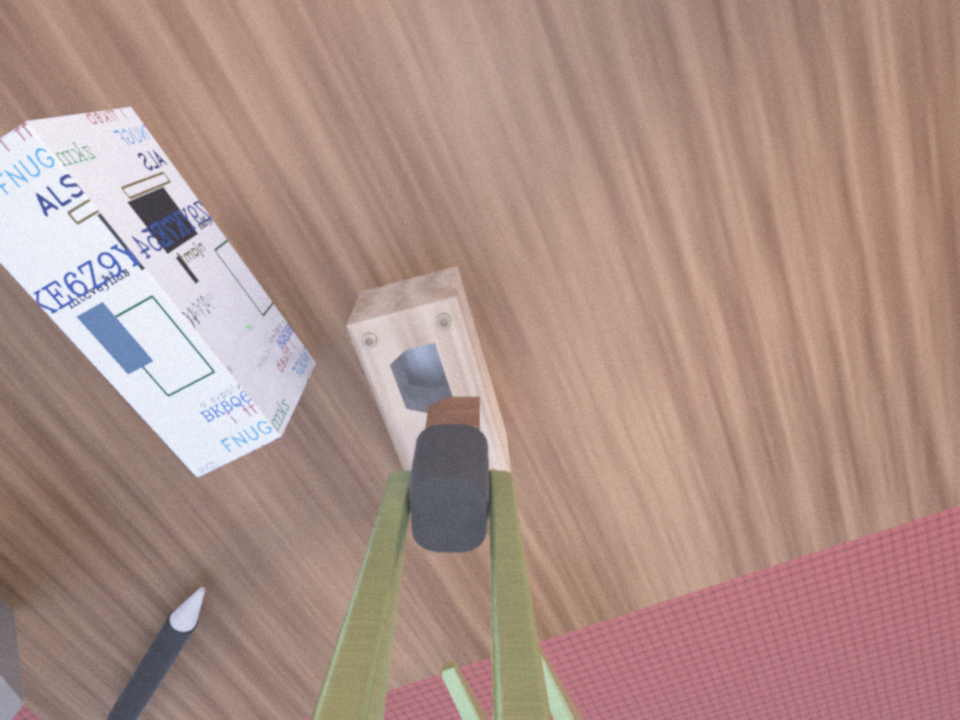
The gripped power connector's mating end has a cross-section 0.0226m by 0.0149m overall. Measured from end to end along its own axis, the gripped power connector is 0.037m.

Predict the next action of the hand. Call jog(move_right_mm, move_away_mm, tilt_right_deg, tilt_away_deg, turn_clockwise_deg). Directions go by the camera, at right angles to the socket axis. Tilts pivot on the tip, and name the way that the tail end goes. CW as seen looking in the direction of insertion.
jog(-10.7, -8.8, 2, -1, -15)
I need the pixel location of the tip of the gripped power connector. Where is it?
[454, 429]
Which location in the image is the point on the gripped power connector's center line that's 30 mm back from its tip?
[450, 495]
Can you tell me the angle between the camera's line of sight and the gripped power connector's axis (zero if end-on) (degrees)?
33.5°
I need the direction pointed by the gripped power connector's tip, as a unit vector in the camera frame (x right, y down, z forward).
[0.00, -0.45, 0.89]
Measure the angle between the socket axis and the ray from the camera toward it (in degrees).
28.6°
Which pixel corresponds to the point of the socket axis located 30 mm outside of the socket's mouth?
[415, 436]
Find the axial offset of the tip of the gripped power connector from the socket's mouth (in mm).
11.8 mm
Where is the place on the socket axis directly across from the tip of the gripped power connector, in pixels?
[419, 401]
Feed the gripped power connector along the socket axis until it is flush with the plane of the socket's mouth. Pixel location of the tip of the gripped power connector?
[454, 408]
